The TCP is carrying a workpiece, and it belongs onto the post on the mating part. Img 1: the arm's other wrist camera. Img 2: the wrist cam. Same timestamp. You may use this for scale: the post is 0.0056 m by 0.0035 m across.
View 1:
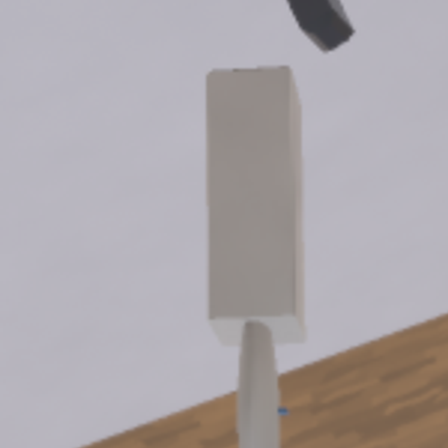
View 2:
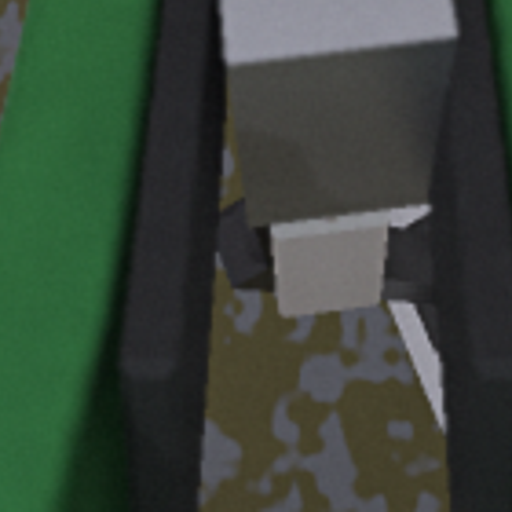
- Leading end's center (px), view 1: (254, 88)
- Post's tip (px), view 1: (331, 38)
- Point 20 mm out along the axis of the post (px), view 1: (417, 216)
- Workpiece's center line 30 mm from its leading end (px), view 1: (258, 411)
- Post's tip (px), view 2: (232, 242)
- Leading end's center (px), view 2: (322, 241)
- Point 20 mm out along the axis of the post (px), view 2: (118, 226)
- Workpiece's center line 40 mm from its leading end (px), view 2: (322, 63)
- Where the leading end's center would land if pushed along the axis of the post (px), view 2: (334, 243)
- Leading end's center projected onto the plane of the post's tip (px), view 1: (244, 66)

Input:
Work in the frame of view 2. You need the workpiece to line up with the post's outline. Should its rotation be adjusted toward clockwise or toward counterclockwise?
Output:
It should be adjusted toward counterclockwise.

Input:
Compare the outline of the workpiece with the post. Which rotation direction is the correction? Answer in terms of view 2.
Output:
Counterclockwise

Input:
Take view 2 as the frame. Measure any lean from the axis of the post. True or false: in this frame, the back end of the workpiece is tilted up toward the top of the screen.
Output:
True

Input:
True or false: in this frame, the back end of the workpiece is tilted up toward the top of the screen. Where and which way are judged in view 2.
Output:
True

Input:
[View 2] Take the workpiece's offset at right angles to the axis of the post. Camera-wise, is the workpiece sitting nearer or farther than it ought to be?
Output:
nearer

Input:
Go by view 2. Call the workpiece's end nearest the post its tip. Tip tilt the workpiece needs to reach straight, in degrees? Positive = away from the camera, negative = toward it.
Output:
-19°
